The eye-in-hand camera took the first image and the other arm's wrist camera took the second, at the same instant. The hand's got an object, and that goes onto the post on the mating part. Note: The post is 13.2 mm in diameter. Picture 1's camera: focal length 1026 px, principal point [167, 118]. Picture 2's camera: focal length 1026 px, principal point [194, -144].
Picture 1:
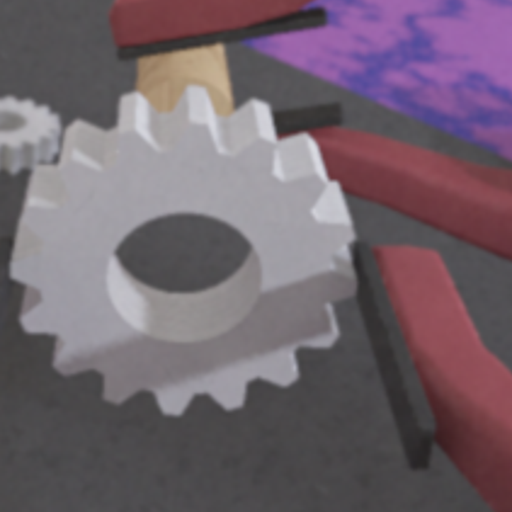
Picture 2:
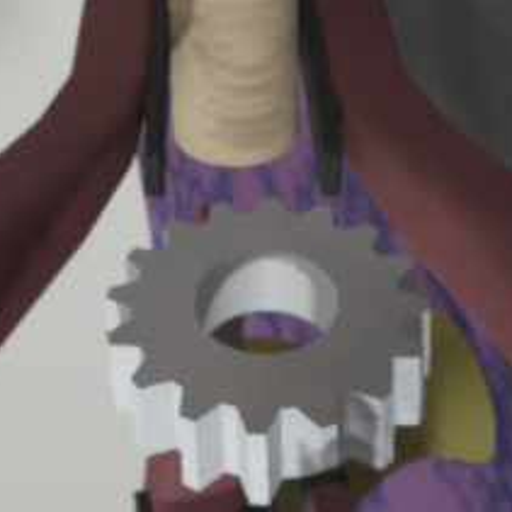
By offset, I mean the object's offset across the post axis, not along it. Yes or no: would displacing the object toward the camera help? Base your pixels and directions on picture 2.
Yes
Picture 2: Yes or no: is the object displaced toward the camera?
No
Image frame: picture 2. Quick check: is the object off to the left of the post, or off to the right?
It's off to the right.
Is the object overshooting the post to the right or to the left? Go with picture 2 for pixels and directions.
right
